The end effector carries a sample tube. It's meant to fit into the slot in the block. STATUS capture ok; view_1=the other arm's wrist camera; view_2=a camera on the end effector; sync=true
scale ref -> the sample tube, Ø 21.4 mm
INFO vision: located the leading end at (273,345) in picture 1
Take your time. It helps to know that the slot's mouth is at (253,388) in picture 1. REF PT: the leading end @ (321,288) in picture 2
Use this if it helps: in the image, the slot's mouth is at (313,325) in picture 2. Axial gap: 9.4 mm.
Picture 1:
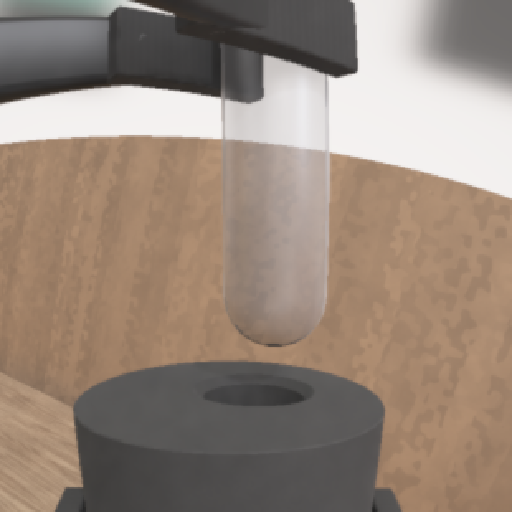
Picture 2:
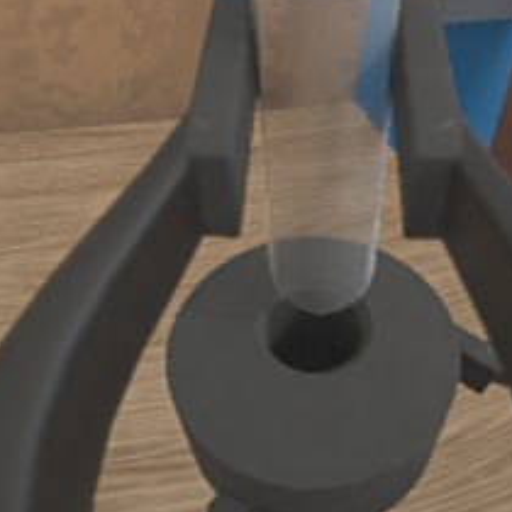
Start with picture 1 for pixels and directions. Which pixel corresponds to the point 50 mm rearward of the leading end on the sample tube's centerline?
(275,113)

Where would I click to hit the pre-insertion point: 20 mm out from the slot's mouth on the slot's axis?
(255,296)

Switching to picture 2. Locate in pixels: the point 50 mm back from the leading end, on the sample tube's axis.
(323,126)

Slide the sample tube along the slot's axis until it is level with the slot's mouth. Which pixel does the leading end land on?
(321,310)

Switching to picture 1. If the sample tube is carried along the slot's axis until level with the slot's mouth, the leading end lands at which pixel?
(272,387)

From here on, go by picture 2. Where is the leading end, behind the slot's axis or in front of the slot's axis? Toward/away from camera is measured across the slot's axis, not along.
behind

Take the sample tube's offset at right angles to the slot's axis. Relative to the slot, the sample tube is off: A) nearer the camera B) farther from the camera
B
